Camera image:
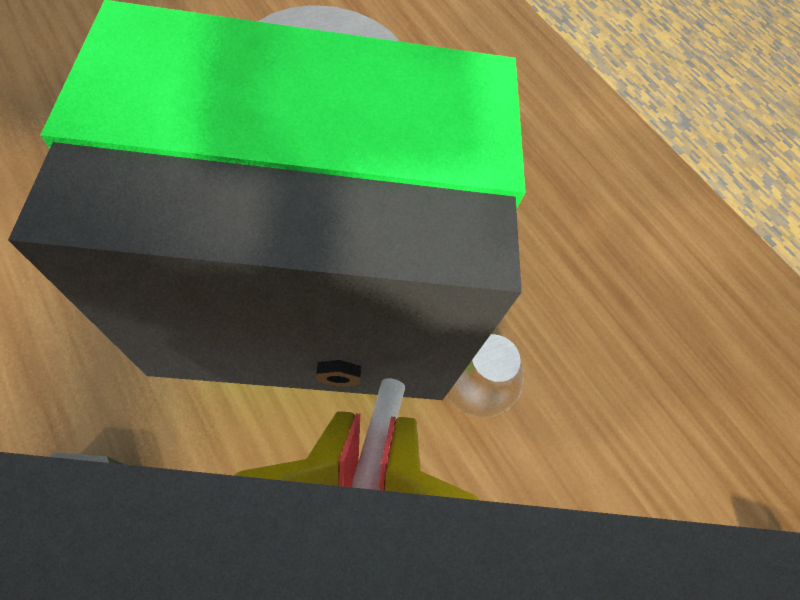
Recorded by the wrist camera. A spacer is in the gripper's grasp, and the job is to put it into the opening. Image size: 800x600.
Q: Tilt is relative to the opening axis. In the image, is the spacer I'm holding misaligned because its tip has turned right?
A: Yes
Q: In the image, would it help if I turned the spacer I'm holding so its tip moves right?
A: No
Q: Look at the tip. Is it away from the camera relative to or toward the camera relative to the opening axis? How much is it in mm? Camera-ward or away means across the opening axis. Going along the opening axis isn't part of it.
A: 9.6 mm toward
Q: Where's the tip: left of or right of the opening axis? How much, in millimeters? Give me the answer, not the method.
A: 14.9 mm right
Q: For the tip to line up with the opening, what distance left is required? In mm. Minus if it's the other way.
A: 14.9
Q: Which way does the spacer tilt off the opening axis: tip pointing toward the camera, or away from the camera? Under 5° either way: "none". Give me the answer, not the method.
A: Away
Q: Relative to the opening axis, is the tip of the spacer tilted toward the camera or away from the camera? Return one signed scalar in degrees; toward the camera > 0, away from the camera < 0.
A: -9.6
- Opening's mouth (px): (338, 379)
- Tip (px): (393, 384)
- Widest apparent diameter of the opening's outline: 23 px
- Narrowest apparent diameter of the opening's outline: 7 px
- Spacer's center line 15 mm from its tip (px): (378, 438)
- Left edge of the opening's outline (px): (326, 378)
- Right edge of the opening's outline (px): (350, 380)
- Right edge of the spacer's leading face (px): (405, 387)
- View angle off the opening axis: 72.7°
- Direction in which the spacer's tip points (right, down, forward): [0.23, -0.78, 0.59]
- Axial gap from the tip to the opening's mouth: 3.3 mm
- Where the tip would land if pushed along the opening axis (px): (394, 372)
